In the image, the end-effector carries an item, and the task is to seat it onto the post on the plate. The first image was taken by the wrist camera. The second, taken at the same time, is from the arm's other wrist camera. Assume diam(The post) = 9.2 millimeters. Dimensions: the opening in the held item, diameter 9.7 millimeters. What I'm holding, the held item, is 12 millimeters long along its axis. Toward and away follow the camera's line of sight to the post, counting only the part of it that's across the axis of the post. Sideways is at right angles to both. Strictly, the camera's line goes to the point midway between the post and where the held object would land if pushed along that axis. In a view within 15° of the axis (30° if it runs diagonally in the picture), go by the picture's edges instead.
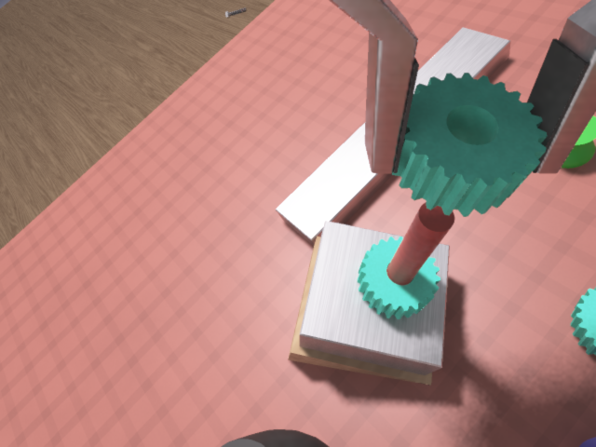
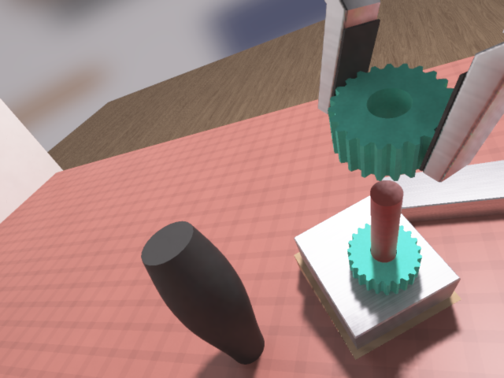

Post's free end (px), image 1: [436, 215]
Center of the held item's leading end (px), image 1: [451, 160]
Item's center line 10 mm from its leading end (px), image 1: [469, 130]
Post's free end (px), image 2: [386, 193]
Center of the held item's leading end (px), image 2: [387, 137]
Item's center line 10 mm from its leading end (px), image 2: [388, 107]
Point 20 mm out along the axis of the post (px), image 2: [388, 149]
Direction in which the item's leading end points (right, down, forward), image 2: [0.28, 0.55, 0.79]
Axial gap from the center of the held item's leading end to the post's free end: 2.07 cm
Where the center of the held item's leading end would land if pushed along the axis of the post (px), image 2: [385, 183]
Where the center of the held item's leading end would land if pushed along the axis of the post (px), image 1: [425, 207]
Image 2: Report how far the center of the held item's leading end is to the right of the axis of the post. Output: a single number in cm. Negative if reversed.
-0.05
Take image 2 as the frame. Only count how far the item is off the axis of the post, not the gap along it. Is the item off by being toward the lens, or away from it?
Away from the lens, 3.5 mm.
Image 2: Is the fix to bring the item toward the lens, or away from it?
Toward the lens, 3.5 mm.
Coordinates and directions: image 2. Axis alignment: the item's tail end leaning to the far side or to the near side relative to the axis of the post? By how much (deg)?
0 deg
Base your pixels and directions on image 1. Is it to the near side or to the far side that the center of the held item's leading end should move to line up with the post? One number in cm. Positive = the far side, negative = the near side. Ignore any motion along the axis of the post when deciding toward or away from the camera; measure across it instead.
-0.06
